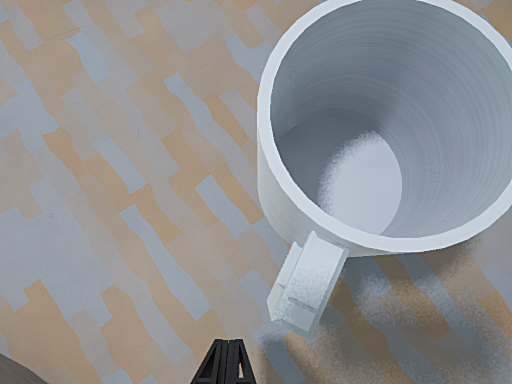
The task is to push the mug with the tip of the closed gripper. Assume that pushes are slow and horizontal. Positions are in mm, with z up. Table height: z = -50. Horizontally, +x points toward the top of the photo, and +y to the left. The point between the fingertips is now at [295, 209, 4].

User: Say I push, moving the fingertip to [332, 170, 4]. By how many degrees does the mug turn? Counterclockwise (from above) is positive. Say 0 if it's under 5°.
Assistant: 13

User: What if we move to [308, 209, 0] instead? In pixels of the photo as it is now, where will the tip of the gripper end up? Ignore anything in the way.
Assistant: [230, 305]

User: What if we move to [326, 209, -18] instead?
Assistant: [233, 254]

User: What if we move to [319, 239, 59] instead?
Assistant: [71, 278]
